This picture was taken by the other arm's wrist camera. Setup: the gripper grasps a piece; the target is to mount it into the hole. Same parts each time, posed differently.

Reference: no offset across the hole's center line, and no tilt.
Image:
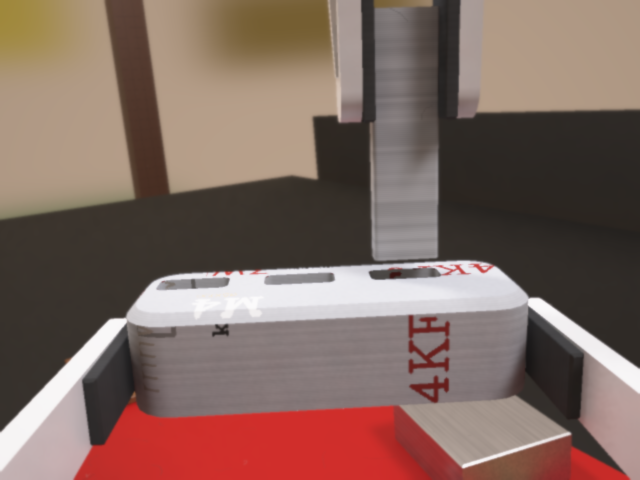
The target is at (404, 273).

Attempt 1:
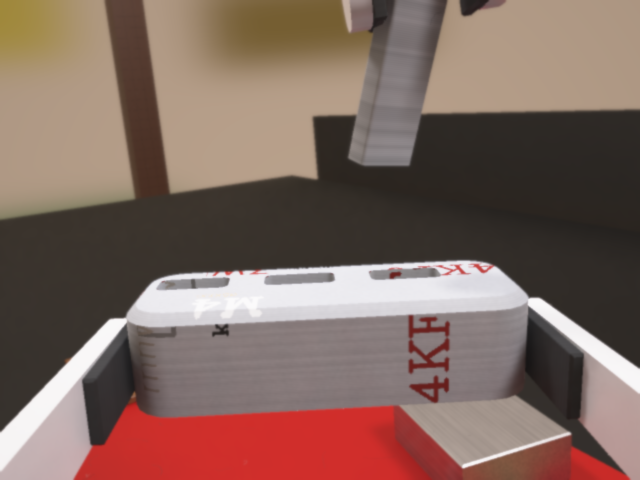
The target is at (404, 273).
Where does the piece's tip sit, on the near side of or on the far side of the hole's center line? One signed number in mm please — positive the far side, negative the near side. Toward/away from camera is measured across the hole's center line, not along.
3.5
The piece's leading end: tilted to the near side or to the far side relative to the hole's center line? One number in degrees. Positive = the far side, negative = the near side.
7
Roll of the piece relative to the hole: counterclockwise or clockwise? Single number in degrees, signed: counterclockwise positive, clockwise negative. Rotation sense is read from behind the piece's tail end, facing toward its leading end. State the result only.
31
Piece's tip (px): (379, 161)

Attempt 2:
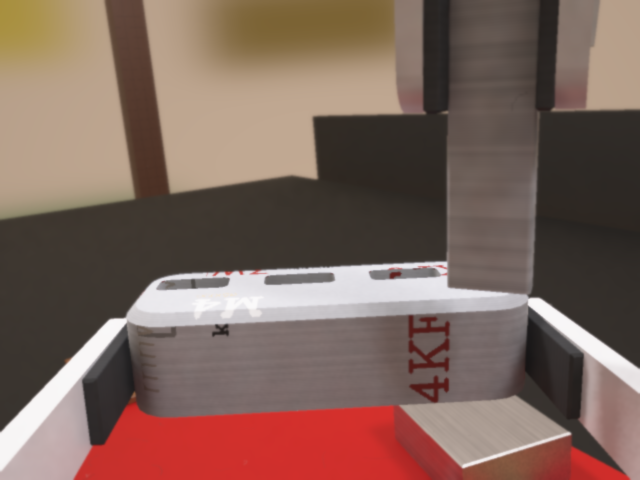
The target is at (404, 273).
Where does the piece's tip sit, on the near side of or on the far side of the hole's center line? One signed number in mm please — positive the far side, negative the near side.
-24.6
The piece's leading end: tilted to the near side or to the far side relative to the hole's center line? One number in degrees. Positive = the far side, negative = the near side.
1
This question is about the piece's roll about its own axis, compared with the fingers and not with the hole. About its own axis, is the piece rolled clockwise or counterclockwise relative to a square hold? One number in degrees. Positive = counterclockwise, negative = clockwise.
0
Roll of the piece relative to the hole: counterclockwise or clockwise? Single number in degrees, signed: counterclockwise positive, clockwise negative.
-25
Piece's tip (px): (489, 286)

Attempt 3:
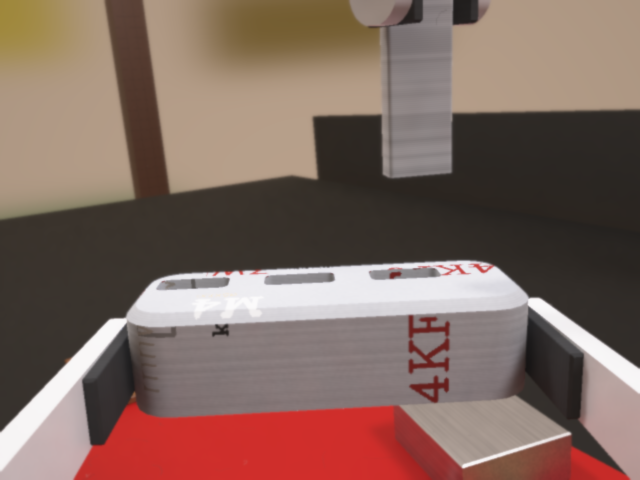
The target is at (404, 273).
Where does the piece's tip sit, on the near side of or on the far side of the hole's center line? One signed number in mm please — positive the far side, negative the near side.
0.0
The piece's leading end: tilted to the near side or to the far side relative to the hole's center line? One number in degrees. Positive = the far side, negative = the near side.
2
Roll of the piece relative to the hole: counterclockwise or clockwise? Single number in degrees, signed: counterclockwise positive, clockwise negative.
9
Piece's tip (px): (416, 173)

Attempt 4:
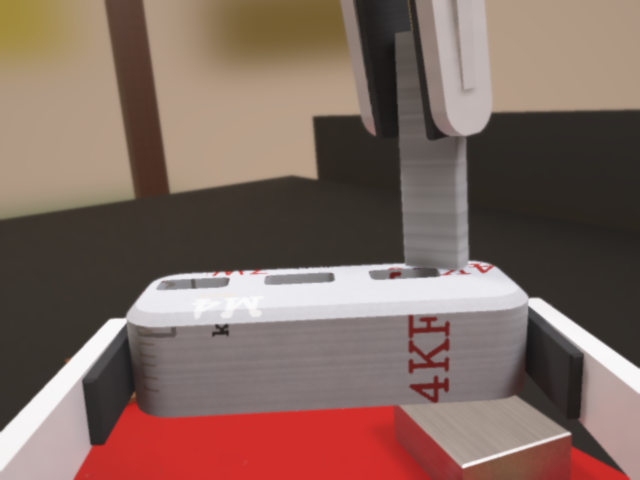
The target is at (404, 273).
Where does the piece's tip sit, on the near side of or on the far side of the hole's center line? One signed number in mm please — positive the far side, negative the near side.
4.9
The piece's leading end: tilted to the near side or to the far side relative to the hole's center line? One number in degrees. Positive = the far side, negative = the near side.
-1
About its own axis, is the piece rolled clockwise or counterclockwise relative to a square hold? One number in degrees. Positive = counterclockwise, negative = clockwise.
24
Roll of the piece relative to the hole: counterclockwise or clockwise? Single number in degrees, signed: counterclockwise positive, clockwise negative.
-36
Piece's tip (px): (436, 265)

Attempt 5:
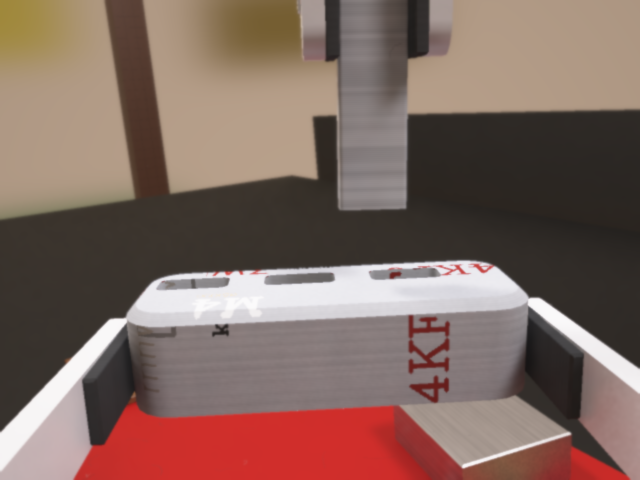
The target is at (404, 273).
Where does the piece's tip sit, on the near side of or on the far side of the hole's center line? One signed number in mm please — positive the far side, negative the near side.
-5.1
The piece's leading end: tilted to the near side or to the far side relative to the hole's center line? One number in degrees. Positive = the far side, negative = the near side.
-1
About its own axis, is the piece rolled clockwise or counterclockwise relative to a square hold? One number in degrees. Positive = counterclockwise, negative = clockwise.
0
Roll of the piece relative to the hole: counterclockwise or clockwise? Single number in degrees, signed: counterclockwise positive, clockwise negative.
0
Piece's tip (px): (371, 207)

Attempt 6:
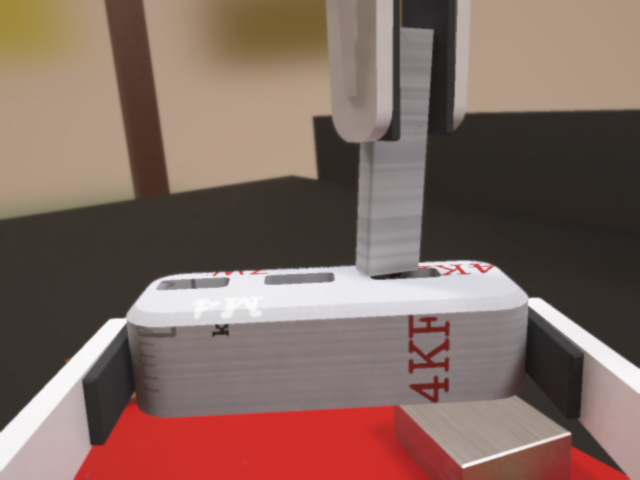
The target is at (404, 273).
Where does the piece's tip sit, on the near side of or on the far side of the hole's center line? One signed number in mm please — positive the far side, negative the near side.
1.3
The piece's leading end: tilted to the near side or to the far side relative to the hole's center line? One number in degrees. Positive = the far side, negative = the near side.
0
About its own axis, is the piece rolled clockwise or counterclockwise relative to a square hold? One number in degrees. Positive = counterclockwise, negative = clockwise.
-16
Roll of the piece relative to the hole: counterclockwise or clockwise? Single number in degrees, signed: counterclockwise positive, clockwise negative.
23
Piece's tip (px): (387, 269)

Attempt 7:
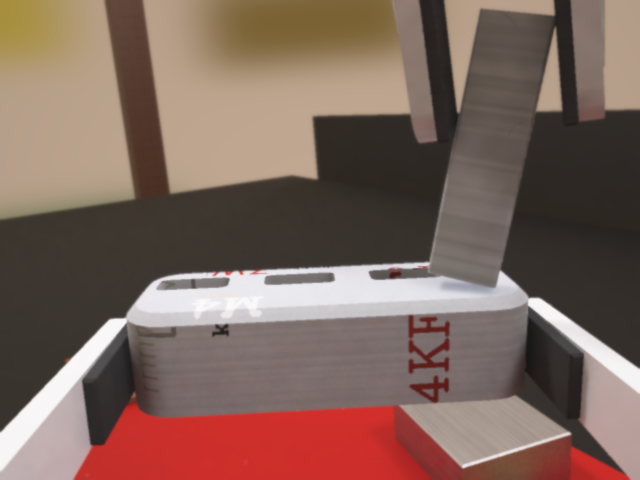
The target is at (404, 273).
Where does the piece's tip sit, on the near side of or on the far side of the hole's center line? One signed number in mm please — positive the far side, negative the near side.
-7.6
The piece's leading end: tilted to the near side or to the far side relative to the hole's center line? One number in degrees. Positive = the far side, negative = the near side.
-2
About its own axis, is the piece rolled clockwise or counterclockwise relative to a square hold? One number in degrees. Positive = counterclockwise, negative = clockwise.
1
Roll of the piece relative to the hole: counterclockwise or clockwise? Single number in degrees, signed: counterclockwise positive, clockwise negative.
-23
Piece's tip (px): (462, 277)
